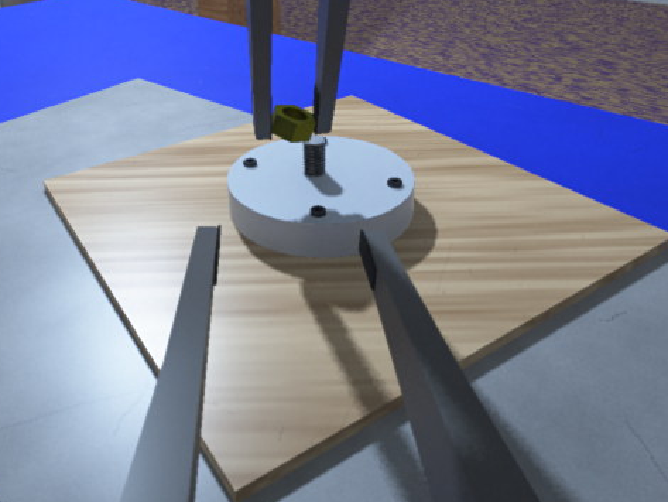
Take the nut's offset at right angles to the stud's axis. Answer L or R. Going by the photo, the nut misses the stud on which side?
L
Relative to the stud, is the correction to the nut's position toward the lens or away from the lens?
Away from the lens
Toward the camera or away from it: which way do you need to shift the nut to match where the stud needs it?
Away
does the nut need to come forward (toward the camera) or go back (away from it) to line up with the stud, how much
back, 12.7 mm
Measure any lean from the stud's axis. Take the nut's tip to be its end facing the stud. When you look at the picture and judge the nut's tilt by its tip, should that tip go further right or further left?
The tip should go further right.
